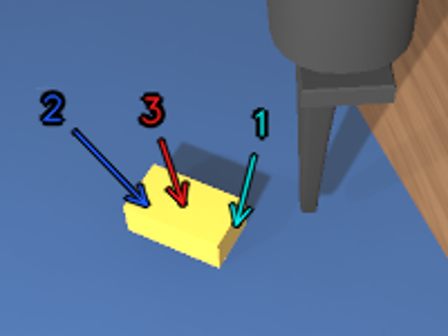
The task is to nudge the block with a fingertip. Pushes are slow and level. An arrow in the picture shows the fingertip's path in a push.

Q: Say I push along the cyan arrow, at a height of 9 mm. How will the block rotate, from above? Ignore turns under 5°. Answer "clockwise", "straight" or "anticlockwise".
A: clockwise
